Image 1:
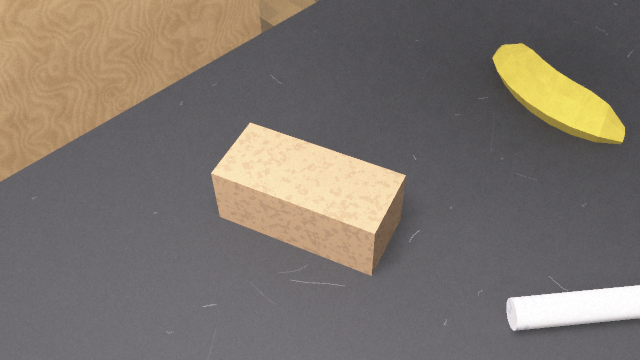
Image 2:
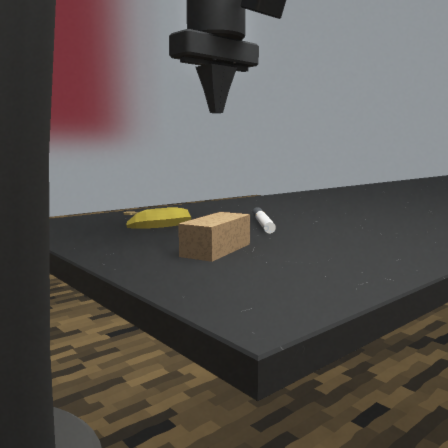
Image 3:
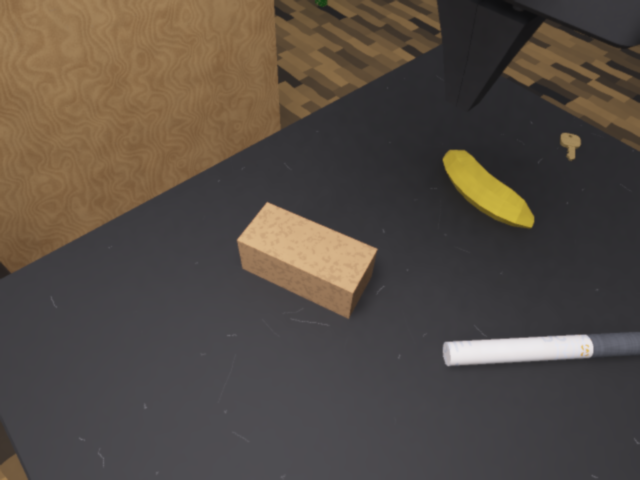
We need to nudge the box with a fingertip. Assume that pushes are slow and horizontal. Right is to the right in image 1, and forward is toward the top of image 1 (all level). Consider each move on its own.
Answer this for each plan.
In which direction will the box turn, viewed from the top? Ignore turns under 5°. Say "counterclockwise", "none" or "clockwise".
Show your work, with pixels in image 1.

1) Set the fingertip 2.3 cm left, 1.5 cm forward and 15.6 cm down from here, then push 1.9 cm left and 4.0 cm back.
Center of mass: (309, 196)
Path: (409, 184) to (380, 240)
Looking along the push, its line passes 4.3 cm left of the center of mass.
Pushing on the left turns it clockwise.
Answer: clockwise

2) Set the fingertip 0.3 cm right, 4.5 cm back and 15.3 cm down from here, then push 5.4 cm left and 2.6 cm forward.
Center of mass: (309, 196)
Path: (469, 267) to (363, 228)
The line of the push goes through the center of mass.
That leaves almost no lever to turn it.
Answer: none

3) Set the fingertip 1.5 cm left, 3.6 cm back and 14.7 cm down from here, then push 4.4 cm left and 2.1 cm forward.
Center of mass: (309, 196)
Path: (434, 248) to (349, 217)
The line of the push goes through the center of mass.
That leaves almost no lever to turn it.
Answer: none
